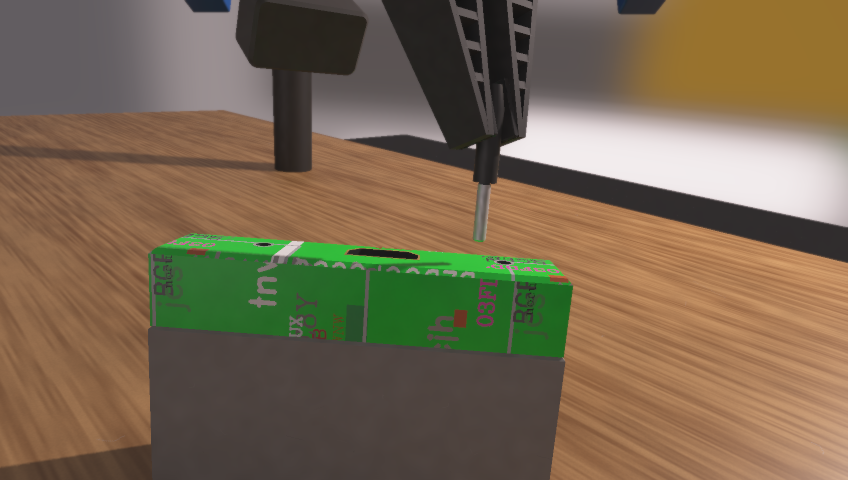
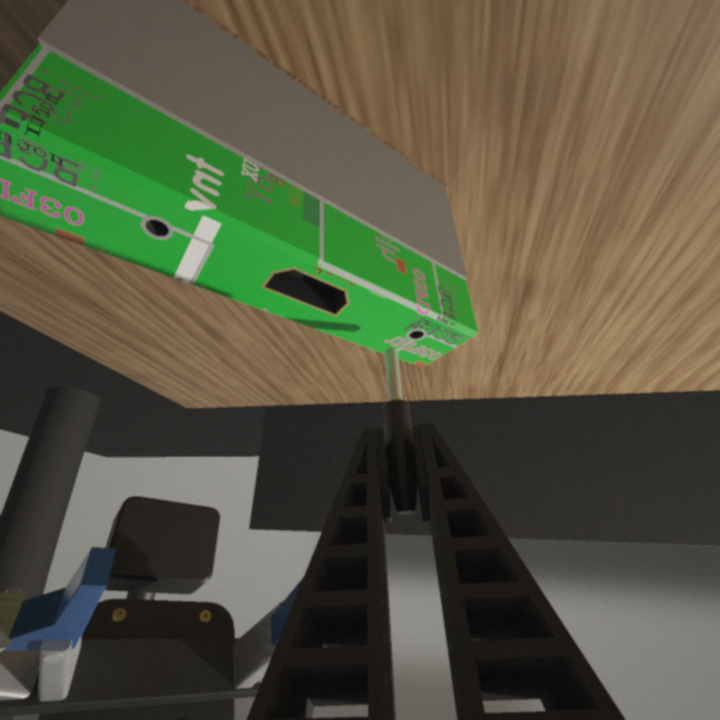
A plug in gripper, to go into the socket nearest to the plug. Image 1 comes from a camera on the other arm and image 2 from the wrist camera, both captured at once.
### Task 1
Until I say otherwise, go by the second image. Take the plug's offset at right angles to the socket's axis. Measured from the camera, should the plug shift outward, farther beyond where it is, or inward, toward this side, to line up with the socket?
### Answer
Outward
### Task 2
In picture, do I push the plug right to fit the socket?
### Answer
Yes
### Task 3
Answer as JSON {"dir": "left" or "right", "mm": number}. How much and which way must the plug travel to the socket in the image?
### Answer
{"dir": "right", "mm": 8}
